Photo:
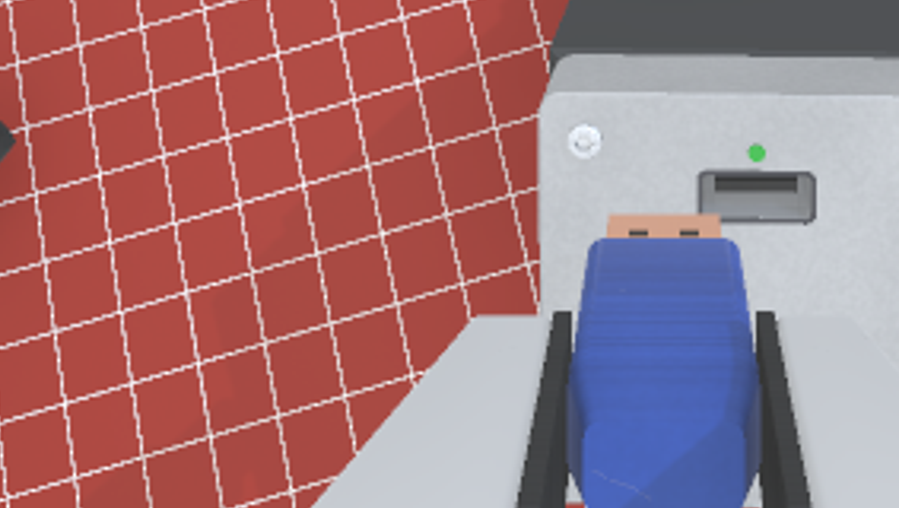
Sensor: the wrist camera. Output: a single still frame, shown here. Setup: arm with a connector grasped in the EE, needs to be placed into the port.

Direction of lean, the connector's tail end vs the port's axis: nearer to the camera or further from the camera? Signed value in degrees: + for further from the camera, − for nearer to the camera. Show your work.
If it were straight, the connector would be seen about 26° from end-on
It's seen about 21° from end-on
Its tail end leans 26 - 21 = 5° nearer to the camera, so its tip points further from the camera
Answer: -5
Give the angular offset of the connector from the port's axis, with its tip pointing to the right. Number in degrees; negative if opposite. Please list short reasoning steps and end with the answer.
Tip at (663, 233)
30 mm back along its center line: (663, 373)
If it were straight, that would be at (648, 402)
The difference has a component of 15.3 px to the right
At about 11.89 px/mm, that's 15.3 / 11.89 = 1.3 mm
Its tail end leans asin(1.3 / 30) = 2° that way, so its tip points to the left
Answer: -2
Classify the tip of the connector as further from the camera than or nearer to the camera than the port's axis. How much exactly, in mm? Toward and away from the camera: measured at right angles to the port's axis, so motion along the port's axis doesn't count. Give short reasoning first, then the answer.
Tip at (663, 233), port at (756, 197)
Gap along the axis ≈ 9.6 mm
Pushed straight in, it lands at (667, 194)
Its miss has a component of 0.6 px nearer to the camera
Scale that way ≈ 8.35 px/mm
Offset = 0.6 / 8.35 = 0.1 mm
Answer: 0.1 mm nearer
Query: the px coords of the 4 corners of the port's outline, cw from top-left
(702, 175), (811, 176), (810, 219), (702, 217)
